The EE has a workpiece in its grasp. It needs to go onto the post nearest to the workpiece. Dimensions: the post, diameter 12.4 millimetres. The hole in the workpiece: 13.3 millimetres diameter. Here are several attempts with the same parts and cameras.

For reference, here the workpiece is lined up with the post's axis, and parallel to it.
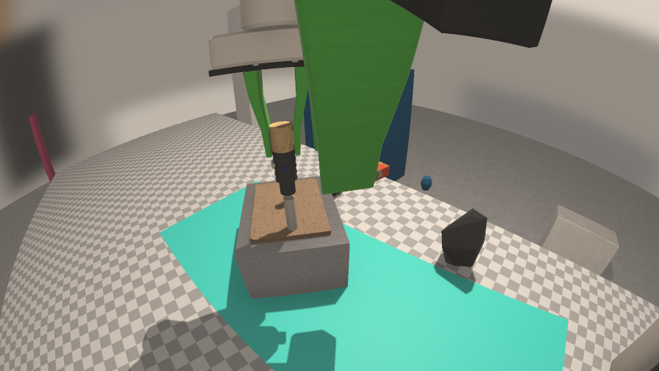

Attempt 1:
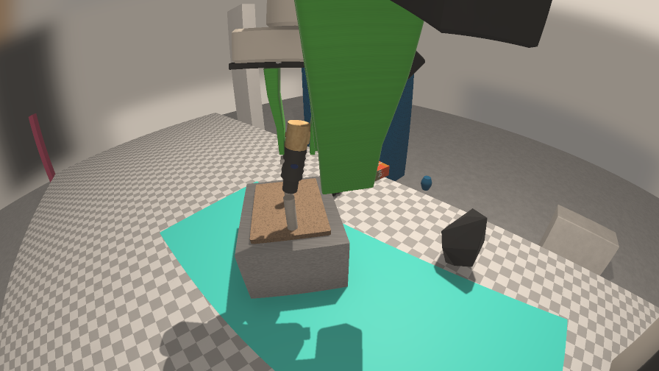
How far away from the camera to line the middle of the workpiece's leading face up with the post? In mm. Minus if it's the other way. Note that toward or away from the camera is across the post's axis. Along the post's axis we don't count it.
-2.7
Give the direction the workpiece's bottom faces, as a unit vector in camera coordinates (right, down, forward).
[-0.19, 0.87, 0.46]

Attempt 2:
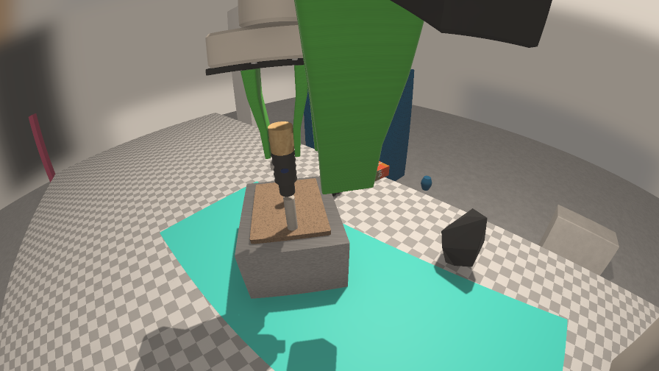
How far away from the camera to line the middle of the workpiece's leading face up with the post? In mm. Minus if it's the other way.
3.7
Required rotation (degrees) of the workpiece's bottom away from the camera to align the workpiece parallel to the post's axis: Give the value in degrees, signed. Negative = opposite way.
-5
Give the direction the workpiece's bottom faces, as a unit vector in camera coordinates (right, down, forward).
[0.00, 0.82, 0.58]
